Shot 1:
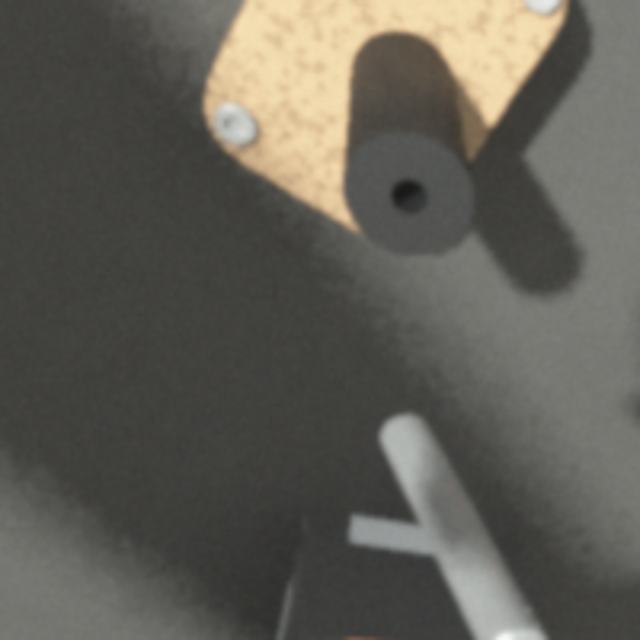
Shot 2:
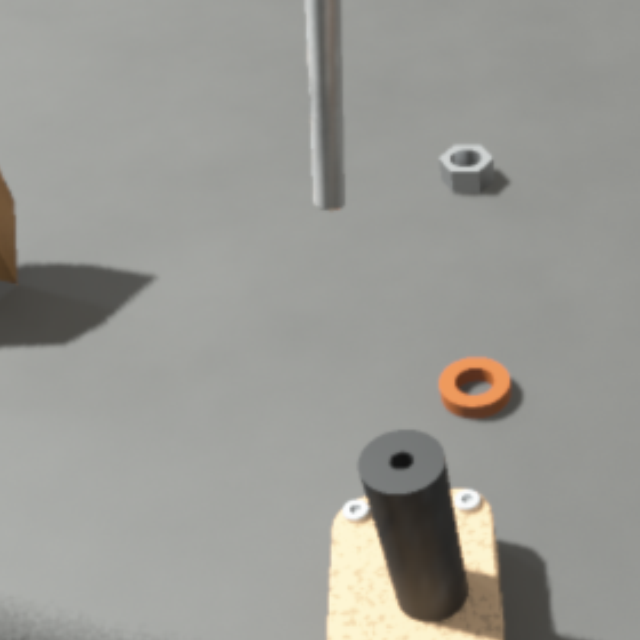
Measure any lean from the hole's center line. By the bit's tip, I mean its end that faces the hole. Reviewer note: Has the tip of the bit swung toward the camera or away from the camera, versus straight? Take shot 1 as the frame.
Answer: The tip has swung 3° away from the camera.
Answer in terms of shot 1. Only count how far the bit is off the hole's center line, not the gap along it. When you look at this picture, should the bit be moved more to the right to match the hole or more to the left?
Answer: right
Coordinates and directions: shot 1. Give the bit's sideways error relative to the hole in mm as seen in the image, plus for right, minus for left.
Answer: -1.4 mm
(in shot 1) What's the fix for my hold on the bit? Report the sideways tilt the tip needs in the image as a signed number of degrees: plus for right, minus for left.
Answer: 14°
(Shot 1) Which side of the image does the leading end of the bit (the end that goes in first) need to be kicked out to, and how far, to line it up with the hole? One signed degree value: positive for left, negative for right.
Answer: -14°
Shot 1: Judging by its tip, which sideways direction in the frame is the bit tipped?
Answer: Left
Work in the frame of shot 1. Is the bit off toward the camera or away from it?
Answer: toward
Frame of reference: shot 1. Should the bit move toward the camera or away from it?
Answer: away
